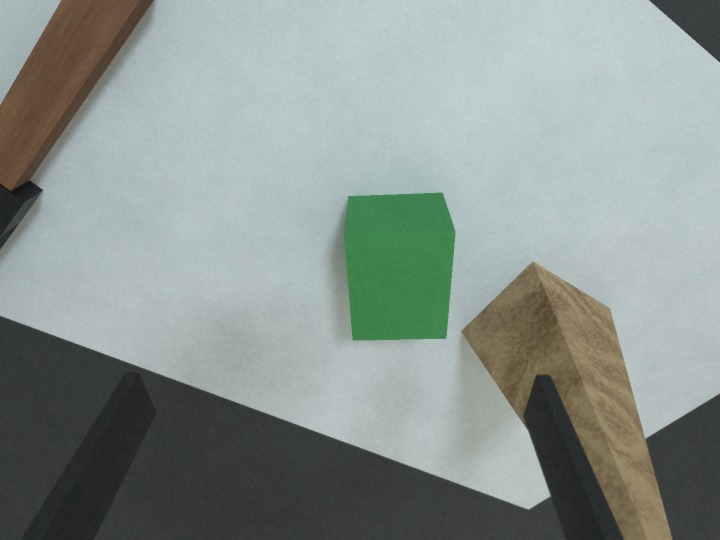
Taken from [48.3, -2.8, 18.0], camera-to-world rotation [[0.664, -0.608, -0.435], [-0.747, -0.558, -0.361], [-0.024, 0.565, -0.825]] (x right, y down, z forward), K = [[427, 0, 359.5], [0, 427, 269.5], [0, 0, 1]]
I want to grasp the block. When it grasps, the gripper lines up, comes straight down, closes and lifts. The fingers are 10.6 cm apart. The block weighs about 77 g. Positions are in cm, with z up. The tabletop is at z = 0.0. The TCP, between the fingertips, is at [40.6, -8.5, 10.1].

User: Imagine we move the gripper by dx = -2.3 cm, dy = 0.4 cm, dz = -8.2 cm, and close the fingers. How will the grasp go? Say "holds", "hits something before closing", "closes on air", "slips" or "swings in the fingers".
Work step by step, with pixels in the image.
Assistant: Open fingertips: [195, 269] and [425, 269]
Their height above the table: 1.9 cm
Way in: a finger hits the block at [430, 306].
Answer: hits something before closing

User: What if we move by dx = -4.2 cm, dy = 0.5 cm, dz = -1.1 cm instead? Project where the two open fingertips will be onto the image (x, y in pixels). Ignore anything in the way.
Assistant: [95, 416] and [405, 419]
